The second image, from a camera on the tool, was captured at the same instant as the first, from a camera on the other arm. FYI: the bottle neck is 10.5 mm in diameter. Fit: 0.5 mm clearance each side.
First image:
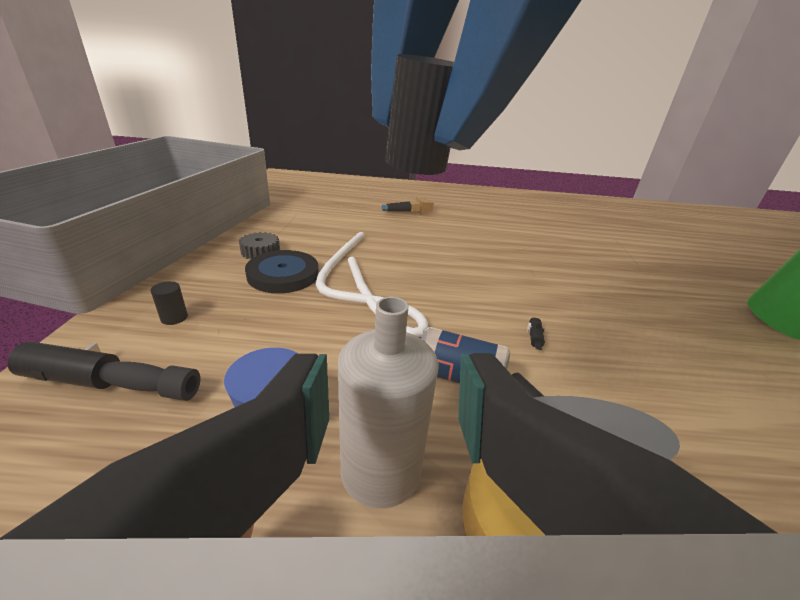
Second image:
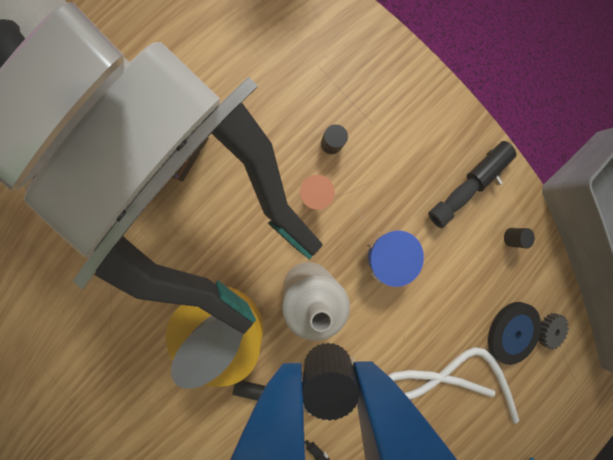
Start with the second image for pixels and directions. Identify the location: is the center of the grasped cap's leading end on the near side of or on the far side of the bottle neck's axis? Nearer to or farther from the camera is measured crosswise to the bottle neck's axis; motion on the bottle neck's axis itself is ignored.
Far side

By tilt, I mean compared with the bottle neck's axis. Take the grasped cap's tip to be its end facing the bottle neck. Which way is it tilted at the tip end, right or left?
right
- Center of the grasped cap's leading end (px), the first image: (415, 163)
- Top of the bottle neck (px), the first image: (392, 305)
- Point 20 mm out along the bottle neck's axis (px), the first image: (396, 248)
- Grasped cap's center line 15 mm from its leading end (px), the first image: (425, 99)
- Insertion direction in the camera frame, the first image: [-0.07, 0.84, 0.54]
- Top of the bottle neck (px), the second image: (321, 321)
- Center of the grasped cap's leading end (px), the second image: (327, 364)
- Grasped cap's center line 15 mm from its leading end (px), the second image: (329, 384)
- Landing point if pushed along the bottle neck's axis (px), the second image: (315, 326)
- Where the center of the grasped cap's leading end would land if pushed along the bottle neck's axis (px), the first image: (403, 306)
